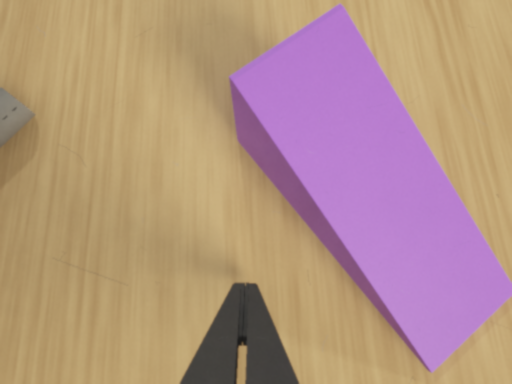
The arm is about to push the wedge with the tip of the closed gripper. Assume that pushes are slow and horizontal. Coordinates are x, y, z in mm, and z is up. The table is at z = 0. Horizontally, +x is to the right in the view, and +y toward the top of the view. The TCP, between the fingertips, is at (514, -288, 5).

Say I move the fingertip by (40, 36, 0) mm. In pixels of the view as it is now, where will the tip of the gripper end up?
(342, 196)

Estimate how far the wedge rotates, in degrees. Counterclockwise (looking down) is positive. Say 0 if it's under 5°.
15
